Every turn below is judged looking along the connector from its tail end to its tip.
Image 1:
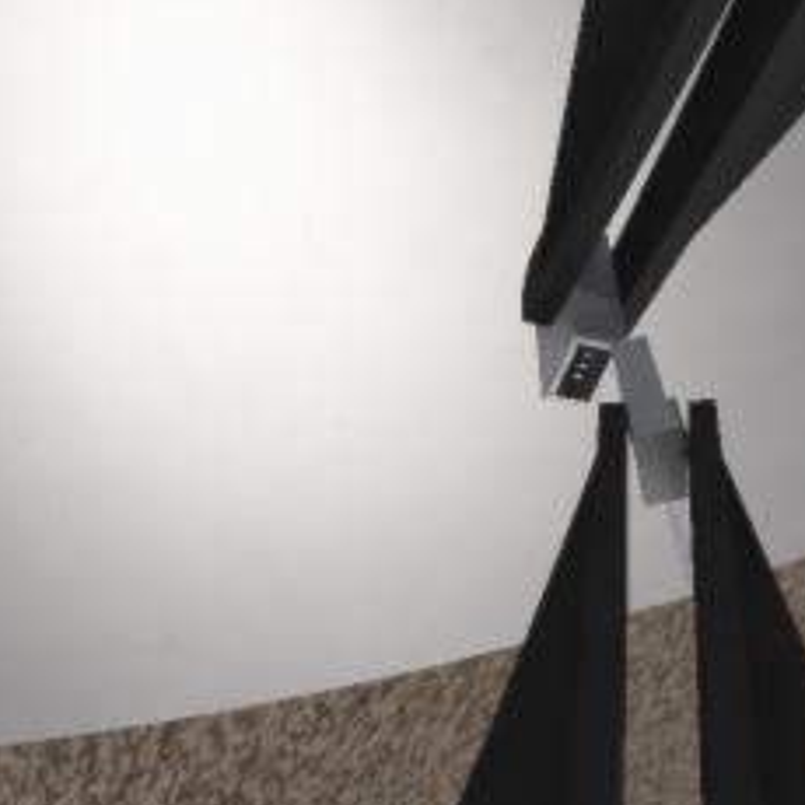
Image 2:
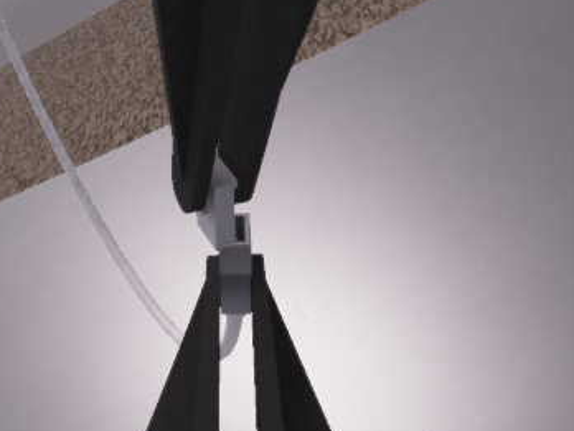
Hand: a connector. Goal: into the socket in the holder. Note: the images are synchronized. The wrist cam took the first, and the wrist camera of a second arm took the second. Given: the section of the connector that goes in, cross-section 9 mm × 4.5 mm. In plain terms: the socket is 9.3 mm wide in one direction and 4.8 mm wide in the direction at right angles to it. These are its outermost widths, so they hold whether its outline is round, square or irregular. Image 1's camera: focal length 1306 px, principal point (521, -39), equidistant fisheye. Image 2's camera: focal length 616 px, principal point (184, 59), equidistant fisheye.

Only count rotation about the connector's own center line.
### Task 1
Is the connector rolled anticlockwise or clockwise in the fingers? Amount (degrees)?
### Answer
anticlockwise, 7°
